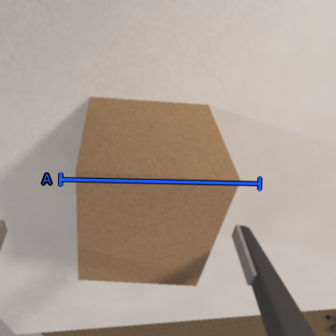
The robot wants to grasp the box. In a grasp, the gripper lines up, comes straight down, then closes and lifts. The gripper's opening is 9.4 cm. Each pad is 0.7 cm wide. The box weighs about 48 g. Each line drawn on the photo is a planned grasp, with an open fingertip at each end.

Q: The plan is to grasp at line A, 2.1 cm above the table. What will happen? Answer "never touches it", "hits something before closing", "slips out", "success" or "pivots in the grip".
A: success
